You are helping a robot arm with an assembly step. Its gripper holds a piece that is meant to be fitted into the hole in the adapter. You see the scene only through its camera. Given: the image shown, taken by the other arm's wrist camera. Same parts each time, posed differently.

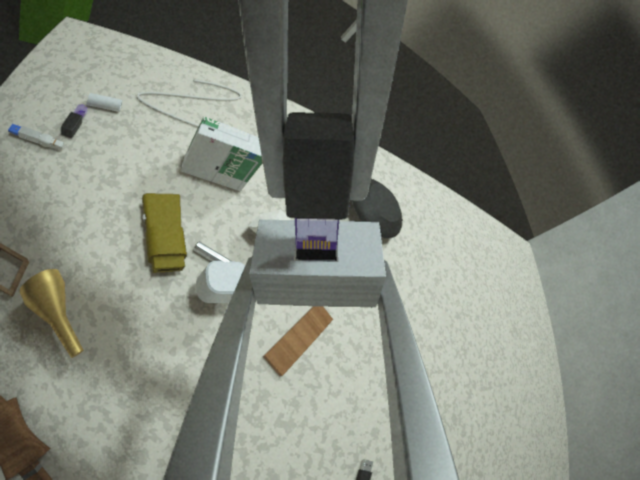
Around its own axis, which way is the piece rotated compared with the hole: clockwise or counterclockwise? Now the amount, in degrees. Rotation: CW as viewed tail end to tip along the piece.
0°
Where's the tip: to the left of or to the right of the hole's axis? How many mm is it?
0.0 mm
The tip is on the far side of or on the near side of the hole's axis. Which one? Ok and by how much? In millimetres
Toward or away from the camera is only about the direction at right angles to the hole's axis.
0.0 mm
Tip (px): (316, 240)
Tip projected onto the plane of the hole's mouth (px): (316, 250)

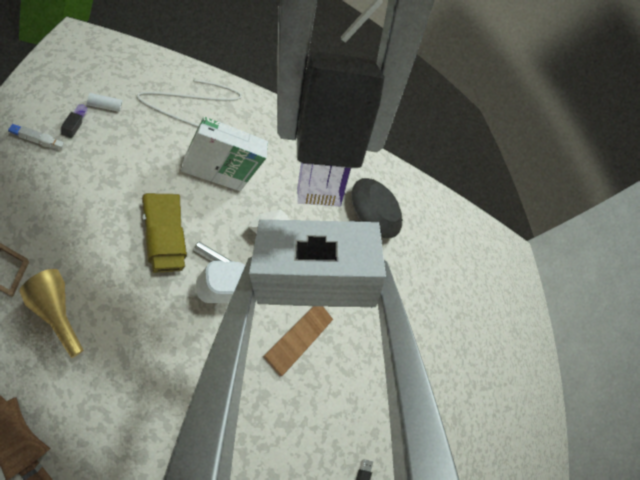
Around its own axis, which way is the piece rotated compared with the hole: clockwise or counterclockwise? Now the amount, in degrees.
Counterclockwise, 5°
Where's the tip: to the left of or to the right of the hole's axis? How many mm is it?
Right, 0.3 mm
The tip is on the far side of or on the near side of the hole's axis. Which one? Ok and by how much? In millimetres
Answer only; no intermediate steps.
Far side, 4.2 mm
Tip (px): (318, 197)
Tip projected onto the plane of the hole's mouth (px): (317, 240)

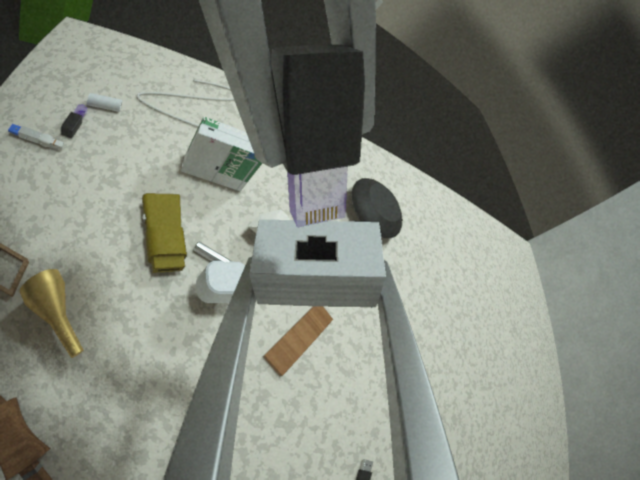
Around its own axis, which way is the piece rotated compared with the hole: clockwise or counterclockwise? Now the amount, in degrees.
Counterclockwise, 20°
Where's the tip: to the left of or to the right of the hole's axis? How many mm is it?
0.0 mm
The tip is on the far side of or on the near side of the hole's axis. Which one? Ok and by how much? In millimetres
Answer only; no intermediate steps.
Near side, 7.4 mm
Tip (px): (317, 215)
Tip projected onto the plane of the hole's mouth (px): (315, 271)

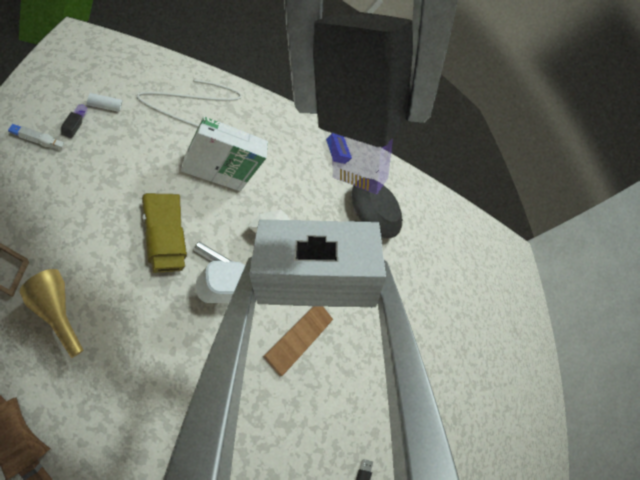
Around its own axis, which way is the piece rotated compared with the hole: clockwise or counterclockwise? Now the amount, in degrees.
Clockwise, 31°
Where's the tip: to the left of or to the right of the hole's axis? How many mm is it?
Right, 10.2 mm
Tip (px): (360, 178)
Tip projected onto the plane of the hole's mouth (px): (350, 253)

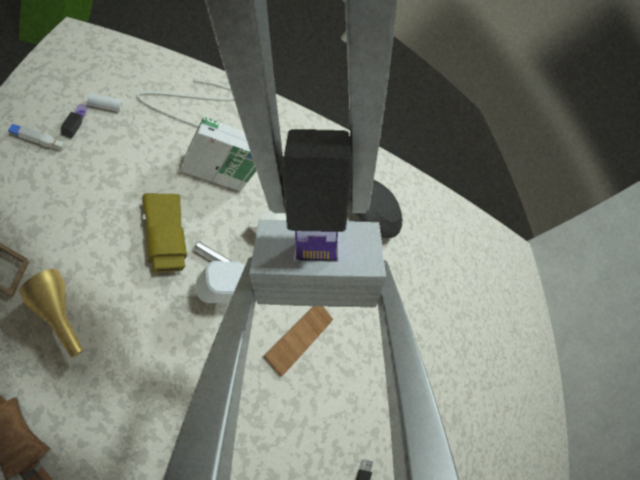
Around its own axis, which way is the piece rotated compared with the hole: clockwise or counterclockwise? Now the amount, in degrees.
0°
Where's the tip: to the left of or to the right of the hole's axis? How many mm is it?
Left, 0.1 mm
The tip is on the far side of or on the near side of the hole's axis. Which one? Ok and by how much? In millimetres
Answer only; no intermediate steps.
0.0 mm
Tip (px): (316, 250)
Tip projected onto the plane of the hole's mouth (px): (316, 250)

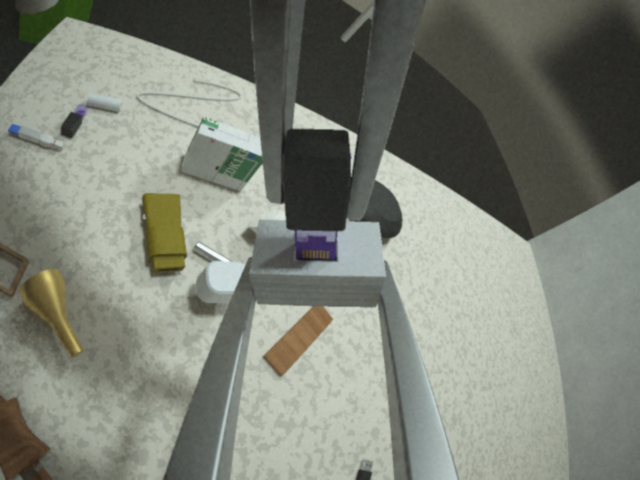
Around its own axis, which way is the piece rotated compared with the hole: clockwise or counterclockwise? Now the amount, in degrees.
0°
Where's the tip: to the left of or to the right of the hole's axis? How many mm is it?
Left, 0.2 mm
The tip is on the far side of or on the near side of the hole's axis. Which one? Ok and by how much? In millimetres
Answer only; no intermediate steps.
Far side, 0.1 mm
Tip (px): (315, 250)
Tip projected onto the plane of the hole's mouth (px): (315, 250)

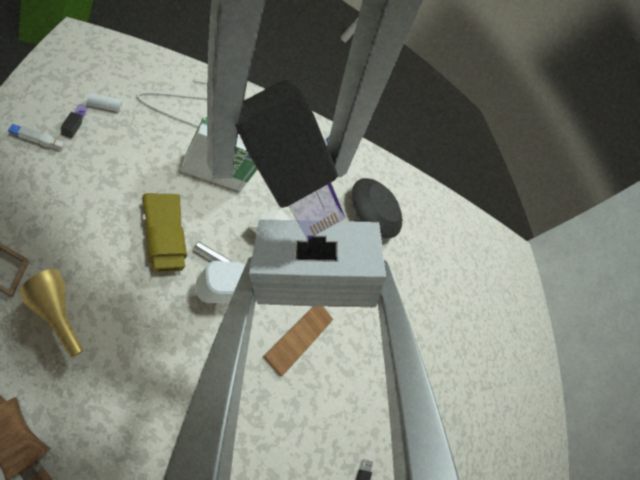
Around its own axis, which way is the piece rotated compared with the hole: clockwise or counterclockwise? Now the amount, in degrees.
Counterclockwise, 24°
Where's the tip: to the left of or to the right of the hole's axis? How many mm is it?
Right, 1.5 mm
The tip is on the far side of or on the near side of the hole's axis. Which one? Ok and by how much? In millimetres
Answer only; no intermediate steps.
Near side, 0.8 mm
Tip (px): (322, 222)
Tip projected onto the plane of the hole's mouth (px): (321, 253)

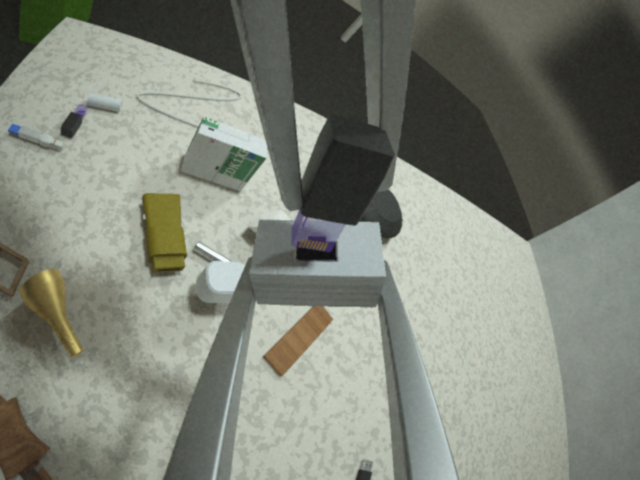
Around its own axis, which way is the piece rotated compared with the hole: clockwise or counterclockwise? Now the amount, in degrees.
Counterclockwise, 4°
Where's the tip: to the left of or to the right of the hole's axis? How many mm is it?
Left, 1.8 mm
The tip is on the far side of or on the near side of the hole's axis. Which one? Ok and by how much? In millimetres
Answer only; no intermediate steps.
Far side, 0.5 mm
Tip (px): (310, 240)
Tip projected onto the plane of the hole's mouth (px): (310, 249)
